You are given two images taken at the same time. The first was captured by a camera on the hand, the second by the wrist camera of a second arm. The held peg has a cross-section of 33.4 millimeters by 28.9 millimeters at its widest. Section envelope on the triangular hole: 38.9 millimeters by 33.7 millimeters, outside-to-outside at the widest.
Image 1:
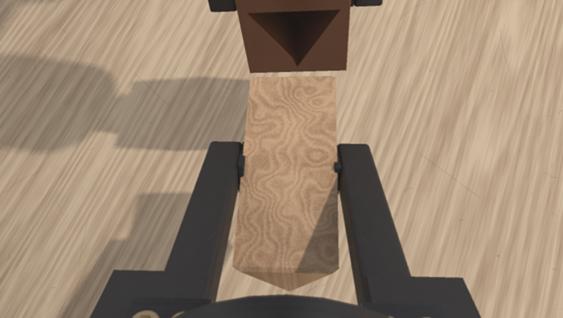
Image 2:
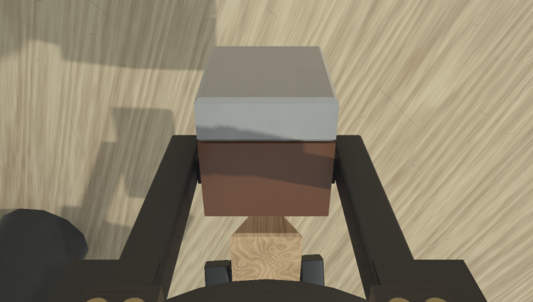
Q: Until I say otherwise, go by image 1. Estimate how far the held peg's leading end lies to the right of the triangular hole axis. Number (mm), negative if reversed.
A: 0
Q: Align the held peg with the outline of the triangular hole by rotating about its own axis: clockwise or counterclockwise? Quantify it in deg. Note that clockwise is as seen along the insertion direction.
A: Counterclockwise, 0.7°
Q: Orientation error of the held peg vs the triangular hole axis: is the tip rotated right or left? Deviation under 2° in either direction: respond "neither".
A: neither
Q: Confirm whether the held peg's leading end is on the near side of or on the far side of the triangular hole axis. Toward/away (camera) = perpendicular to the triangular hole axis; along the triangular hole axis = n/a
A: Far side
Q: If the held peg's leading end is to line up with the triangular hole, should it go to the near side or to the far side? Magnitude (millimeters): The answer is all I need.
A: Near side, 4 mm
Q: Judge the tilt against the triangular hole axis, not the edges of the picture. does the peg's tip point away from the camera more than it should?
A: no
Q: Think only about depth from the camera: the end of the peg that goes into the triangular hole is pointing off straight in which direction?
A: Toward the camera
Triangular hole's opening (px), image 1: (294, 31)
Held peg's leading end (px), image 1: (293, 89)
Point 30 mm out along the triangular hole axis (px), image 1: (293, 85)
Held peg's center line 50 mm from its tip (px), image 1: (289, 201)
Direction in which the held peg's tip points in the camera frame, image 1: [0.04, -0.87, 0.49]
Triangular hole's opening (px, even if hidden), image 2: (266, 176)
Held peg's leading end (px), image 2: (266, 220)
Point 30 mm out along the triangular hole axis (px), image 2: (266, 228)
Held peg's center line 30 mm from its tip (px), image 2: (265, 263)
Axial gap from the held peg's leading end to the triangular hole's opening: 29 mm
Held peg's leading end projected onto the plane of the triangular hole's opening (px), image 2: (266, 170)
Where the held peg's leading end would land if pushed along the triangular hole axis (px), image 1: (295, 38)
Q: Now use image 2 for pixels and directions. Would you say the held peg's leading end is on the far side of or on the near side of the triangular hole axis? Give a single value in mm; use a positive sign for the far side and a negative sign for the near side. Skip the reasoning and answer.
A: +4
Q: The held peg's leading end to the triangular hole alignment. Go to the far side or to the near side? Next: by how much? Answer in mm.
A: Near side, 4 mm
